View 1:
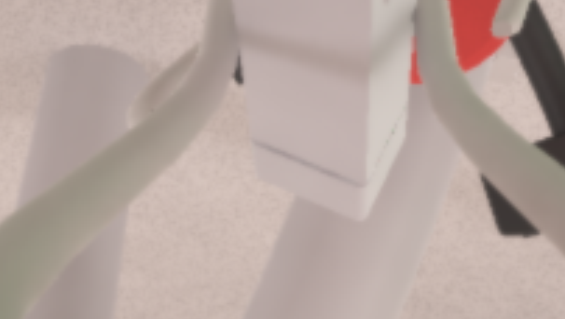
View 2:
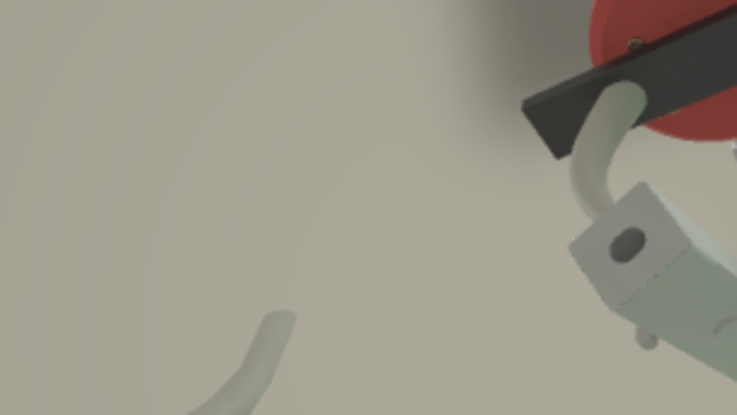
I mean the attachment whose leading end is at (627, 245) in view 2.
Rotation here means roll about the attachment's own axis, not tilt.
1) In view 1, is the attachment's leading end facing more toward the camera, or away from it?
away
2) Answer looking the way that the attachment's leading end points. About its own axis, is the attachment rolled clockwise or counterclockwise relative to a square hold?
clockwise
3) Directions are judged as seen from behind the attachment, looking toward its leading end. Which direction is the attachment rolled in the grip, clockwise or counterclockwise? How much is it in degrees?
clockwise, 24°
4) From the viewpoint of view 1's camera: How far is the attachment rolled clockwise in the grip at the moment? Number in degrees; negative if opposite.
+24
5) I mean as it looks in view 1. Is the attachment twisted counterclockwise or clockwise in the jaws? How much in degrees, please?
clockwise, 24°
